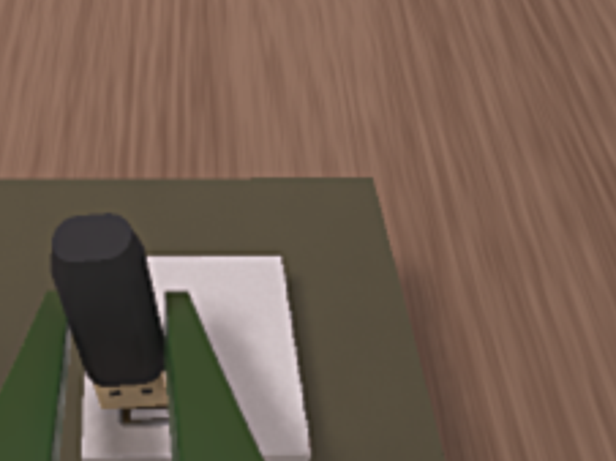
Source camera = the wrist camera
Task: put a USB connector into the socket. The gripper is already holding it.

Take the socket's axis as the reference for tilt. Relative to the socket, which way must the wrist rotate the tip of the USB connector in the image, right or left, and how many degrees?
Left, 8.7 degrees
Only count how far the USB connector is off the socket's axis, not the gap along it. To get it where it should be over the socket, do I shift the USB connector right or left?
right
